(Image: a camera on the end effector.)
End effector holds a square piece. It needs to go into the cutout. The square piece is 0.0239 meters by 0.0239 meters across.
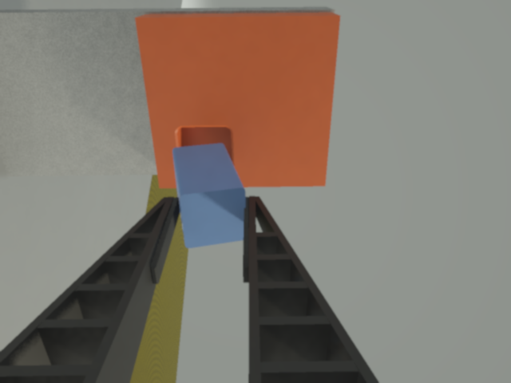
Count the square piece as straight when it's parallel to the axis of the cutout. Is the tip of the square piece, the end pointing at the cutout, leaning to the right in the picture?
No
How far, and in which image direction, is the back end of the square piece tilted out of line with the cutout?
13.0° to the right
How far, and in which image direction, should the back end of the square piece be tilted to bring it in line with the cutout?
13.0° to the left
